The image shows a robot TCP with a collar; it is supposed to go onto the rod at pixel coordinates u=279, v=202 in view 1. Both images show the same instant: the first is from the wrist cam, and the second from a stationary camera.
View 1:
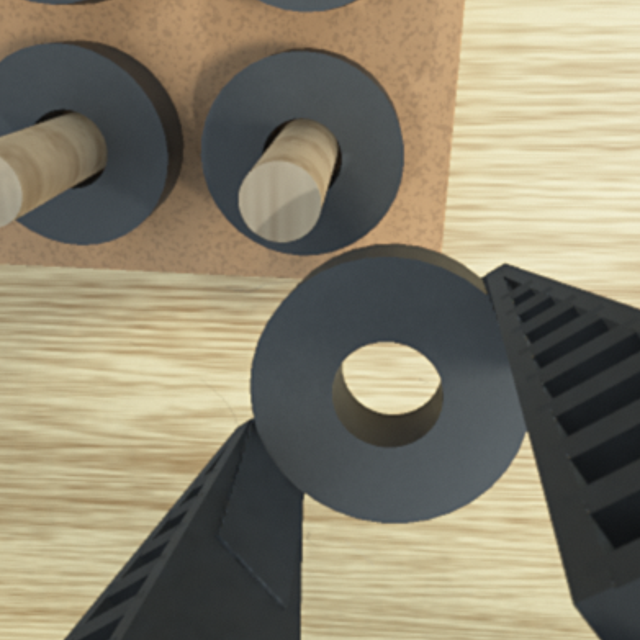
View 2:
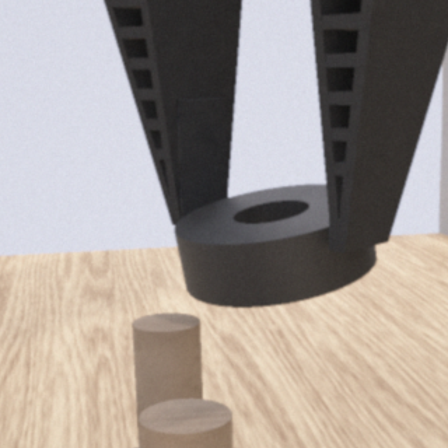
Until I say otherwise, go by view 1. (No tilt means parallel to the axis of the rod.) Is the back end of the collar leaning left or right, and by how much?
Left, 5.4°
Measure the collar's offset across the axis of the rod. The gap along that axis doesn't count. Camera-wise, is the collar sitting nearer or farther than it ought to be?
farther
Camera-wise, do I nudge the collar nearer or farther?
nearer
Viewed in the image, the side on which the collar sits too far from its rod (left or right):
Right
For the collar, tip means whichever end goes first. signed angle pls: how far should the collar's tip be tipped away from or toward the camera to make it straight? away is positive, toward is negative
-8.9°
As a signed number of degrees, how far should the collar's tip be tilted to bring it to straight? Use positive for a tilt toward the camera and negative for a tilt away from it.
+8.9°
